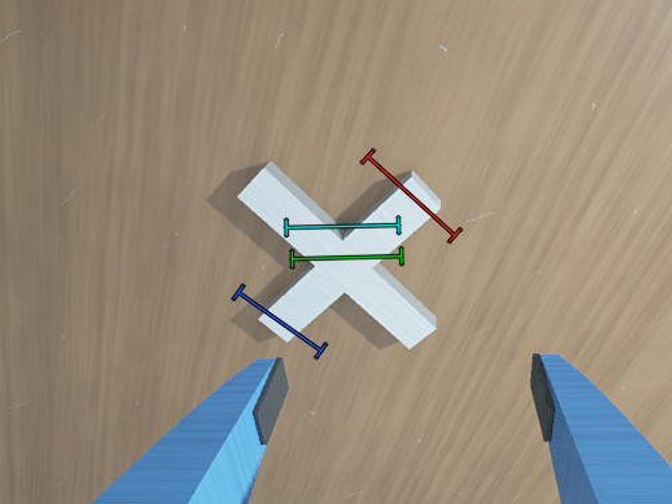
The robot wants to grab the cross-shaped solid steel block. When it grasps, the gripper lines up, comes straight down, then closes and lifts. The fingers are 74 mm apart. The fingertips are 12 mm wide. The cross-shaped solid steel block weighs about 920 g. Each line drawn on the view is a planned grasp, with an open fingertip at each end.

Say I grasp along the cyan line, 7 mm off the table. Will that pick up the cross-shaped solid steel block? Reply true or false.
false
